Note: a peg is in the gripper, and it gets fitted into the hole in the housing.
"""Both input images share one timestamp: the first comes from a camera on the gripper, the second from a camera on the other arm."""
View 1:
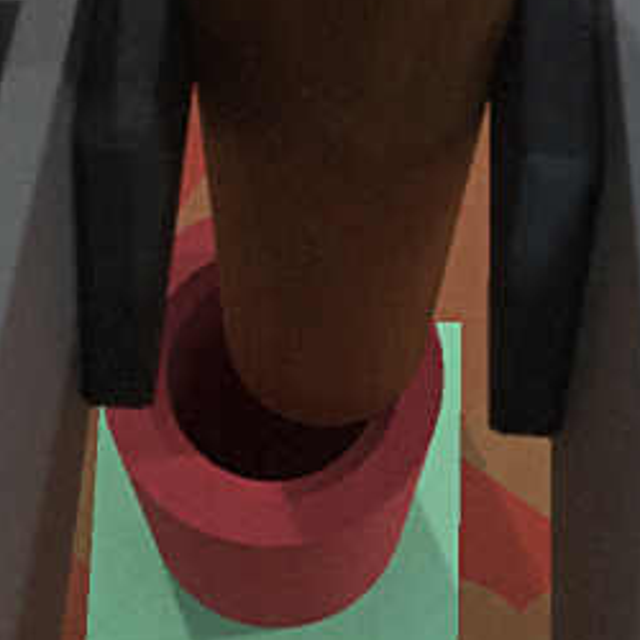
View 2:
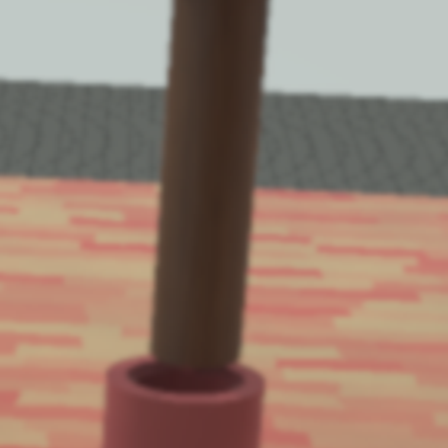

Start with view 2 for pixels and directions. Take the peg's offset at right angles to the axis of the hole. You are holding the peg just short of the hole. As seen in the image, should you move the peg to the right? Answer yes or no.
No
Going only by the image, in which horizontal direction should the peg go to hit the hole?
Leftward
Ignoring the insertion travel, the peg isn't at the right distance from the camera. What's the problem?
It's too far from the camera.
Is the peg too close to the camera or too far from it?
Too far
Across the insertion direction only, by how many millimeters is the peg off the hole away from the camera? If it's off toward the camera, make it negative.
+3.5 mm
